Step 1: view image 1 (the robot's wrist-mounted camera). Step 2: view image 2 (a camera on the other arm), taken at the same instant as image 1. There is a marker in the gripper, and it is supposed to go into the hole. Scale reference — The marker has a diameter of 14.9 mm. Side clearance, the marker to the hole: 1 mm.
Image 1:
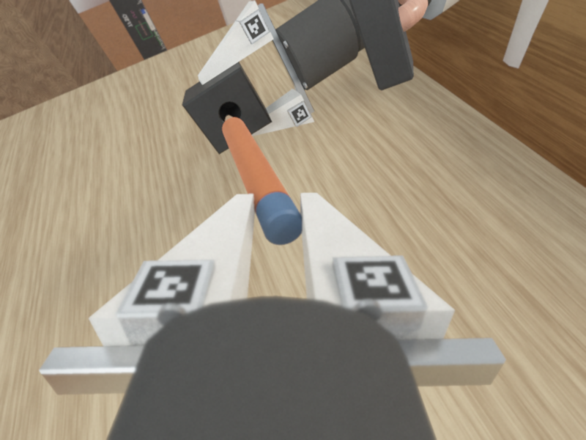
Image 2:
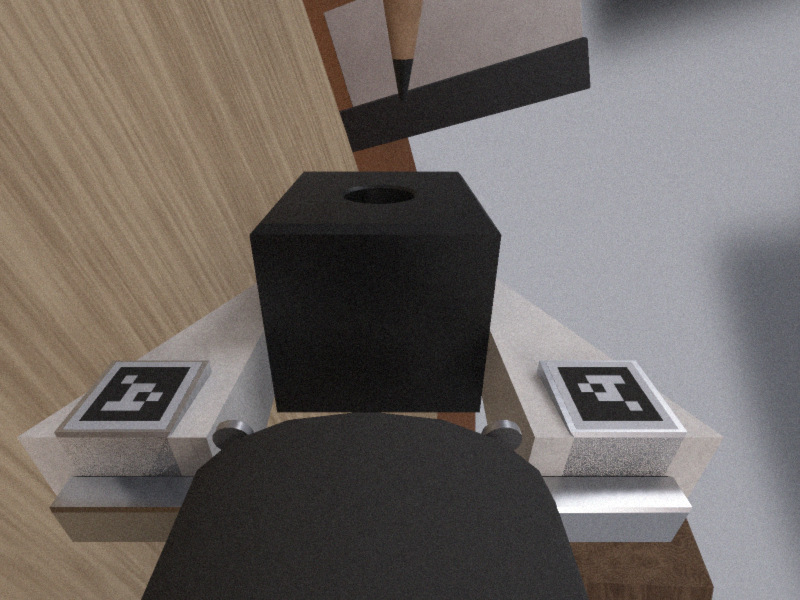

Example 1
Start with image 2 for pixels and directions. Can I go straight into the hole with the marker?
No. Tilt the marker's back end 6° farther from the camera, pivoting on its leading end. Shift the marker 5.4 mm left. Then slide it straight in.
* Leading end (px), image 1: (227, 115)
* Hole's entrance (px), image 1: (230, 113)
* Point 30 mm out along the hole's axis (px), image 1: (232, 126)
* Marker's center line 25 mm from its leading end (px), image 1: (232, 125)
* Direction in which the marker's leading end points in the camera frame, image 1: [-0.28, -0.52, 0.80]
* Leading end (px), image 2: (402, 100)
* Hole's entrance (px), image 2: (379, 193)
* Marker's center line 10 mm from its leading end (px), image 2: (402, 47)
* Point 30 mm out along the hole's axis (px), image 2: (377, 48)
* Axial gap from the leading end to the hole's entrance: 20.1 mm
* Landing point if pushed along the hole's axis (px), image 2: (401, 193)
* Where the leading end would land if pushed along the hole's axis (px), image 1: (226, 107)
